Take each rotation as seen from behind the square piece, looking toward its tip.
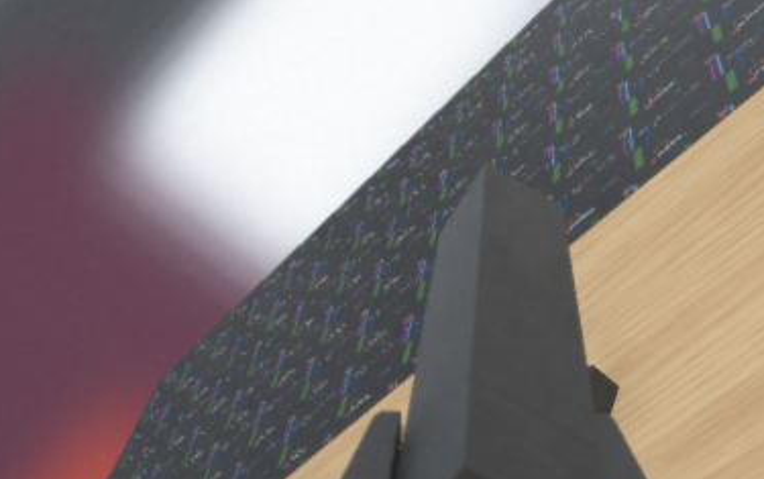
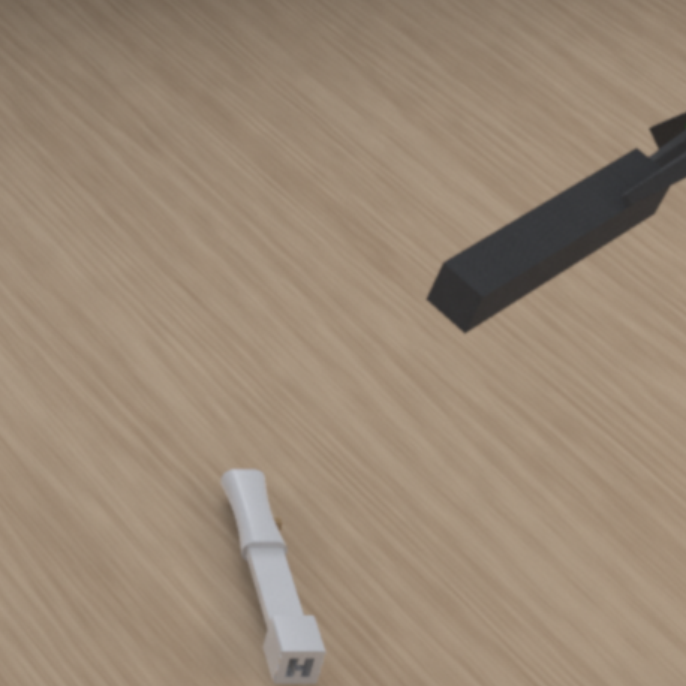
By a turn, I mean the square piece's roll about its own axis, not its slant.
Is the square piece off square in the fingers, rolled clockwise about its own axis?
yes
